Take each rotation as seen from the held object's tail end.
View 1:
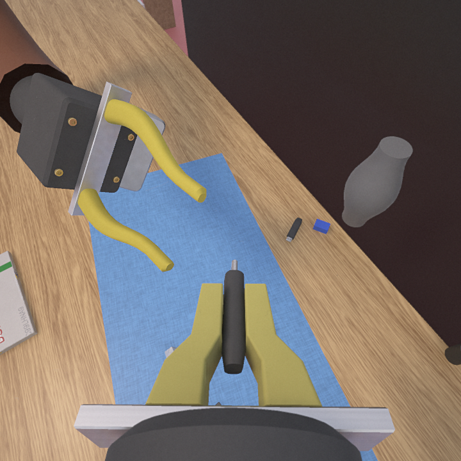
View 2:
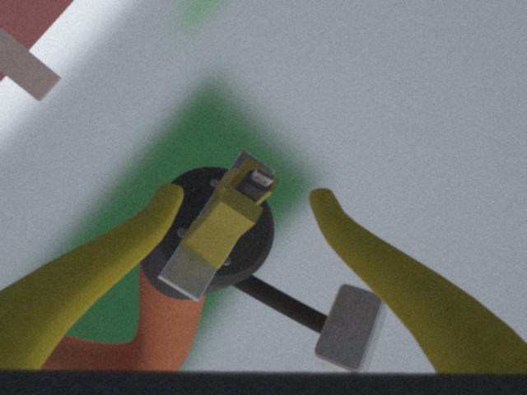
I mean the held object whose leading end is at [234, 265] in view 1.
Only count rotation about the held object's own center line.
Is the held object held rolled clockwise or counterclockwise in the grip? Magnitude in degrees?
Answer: Clockwise, 6.7 degrees

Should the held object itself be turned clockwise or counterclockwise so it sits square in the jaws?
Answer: Counterclockwise
